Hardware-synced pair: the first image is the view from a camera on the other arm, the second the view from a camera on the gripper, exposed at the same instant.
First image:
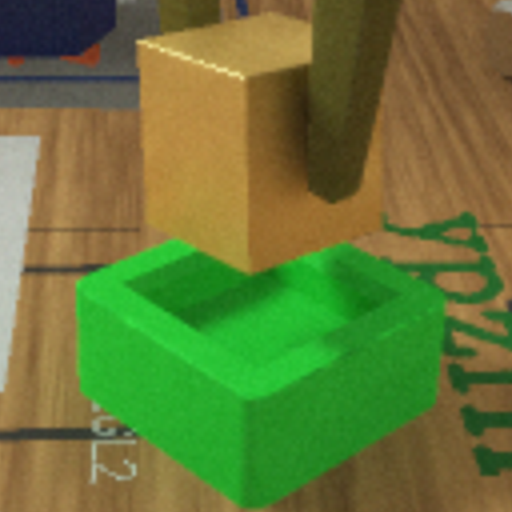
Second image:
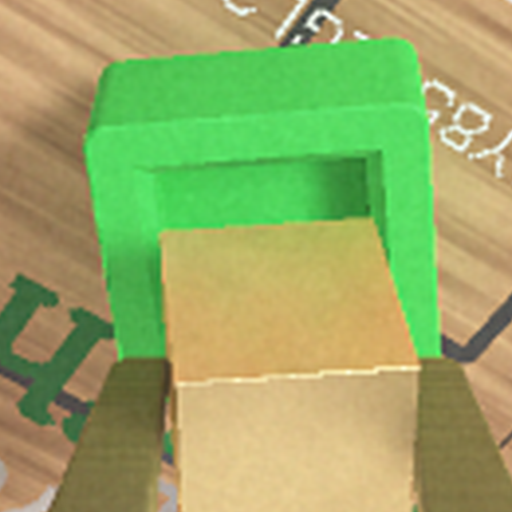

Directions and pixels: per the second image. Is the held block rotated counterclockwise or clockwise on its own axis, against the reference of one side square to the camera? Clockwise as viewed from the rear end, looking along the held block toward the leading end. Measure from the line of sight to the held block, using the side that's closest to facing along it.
Clockwise
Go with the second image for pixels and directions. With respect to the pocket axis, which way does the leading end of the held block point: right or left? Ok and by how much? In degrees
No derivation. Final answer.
Left, 7 degrees
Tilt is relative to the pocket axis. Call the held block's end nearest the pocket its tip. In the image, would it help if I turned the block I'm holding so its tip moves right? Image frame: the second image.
Yes
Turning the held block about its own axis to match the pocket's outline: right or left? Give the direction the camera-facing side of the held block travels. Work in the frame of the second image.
Left
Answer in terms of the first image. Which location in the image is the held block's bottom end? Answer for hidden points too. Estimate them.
[263, 227]
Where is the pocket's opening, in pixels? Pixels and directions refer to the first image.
[261, 289]
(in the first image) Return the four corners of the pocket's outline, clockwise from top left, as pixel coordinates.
[139, 284], [264, 229], [383, 293], [258, 357]
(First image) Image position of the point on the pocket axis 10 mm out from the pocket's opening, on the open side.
[264, 227]
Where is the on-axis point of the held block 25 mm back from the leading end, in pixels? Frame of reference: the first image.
[259, 51]
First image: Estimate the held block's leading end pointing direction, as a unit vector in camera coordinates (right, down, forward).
[0.01, 0.93, 0.37]
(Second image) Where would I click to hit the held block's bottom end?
[267, 311]
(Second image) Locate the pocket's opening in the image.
[268, 264]
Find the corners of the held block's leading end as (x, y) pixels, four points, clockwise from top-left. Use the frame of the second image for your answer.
[159, 230], [372, 216], [367, 385], [168, 399]
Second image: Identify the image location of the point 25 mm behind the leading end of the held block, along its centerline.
[295, 460]
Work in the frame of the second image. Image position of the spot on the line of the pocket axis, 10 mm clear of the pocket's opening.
[267, 312]
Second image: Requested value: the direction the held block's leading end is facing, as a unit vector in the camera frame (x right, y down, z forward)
[-0.08, -0.52, 0.85]
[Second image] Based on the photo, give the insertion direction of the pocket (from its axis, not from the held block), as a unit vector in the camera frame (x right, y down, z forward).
[0.04, -0.49, 0.87]
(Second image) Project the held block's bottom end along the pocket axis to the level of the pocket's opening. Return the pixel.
[268, 262]
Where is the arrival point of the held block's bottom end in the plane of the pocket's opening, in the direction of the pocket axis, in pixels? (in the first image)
[260, 289]
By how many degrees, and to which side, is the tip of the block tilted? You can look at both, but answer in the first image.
3° to the right
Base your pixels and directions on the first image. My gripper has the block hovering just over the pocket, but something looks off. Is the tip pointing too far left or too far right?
Too far right.
